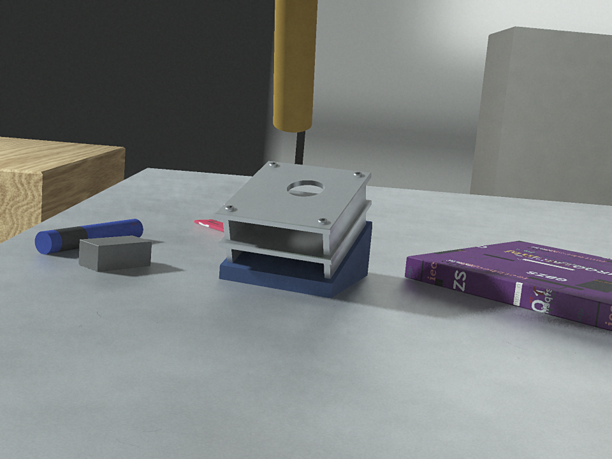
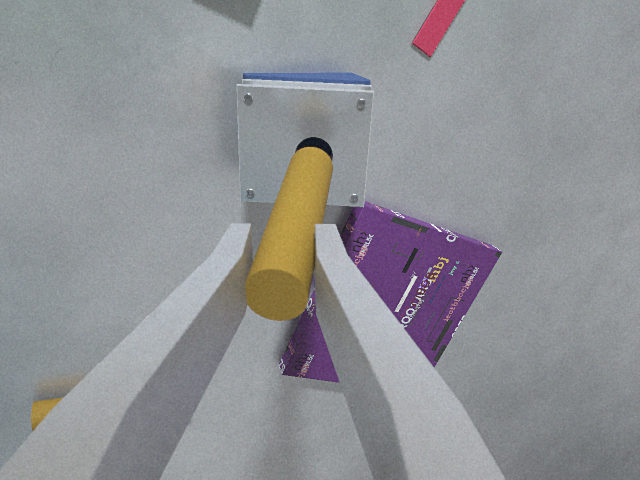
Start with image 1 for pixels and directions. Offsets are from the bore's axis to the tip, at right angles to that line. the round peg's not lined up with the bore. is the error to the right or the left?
to the left

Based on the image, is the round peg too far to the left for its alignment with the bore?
Yes

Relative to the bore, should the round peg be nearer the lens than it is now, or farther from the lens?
Nearer

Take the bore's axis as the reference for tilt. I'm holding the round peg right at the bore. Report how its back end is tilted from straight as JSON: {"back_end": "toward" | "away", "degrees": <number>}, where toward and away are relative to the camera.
{"back_end": "toward", "degrees": 6}

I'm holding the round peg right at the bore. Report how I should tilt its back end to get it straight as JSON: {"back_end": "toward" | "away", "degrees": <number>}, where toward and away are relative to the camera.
{"back_end": "away", "degrees": 6}

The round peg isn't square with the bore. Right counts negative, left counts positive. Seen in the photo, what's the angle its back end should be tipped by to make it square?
4°

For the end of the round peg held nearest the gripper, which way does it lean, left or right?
right
